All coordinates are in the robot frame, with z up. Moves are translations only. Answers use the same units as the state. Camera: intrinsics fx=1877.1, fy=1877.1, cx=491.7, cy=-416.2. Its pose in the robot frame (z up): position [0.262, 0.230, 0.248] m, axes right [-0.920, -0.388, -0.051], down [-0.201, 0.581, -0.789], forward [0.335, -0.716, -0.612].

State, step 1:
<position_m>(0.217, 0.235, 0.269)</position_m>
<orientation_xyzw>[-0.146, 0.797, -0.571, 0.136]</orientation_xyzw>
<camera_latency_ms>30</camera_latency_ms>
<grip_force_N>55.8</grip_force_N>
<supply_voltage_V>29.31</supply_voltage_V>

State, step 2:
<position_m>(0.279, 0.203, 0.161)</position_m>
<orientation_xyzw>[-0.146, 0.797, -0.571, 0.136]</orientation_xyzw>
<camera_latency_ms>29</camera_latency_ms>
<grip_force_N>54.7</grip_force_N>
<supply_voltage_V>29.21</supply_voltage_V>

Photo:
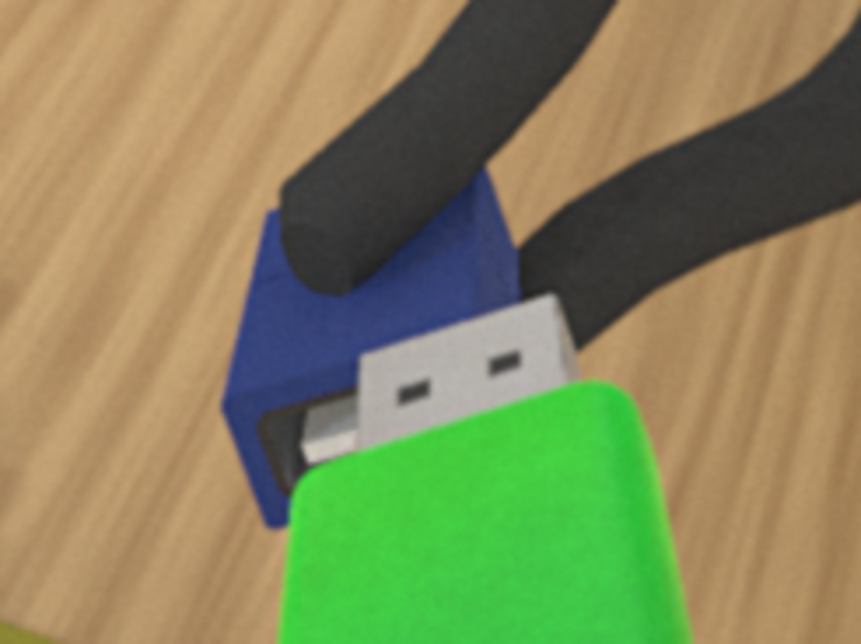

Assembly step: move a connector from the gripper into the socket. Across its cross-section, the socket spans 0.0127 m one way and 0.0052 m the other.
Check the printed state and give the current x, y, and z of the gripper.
(0.279, 0.203, 0.161)
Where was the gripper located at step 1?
(0.217, 0.235, 0.269)
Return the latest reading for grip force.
54.7 N
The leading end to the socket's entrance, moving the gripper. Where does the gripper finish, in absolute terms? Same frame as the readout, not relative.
(0.286, 0.203, 0.148)
